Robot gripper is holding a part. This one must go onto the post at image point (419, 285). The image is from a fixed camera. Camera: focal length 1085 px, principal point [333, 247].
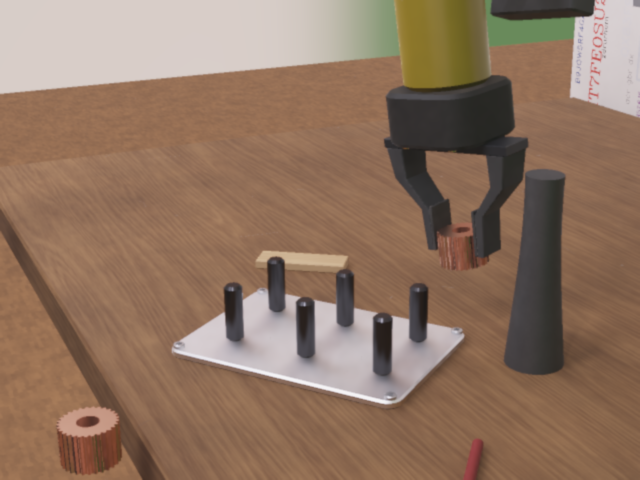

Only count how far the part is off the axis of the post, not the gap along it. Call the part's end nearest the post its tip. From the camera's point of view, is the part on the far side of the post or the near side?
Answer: The far side

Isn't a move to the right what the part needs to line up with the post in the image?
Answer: No

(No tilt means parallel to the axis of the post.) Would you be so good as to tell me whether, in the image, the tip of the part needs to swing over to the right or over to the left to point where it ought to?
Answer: It needs to swing 7° over to the left.

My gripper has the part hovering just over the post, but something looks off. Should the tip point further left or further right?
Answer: Further left.

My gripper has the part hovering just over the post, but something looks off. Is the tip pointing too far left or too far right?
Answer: Too far right.
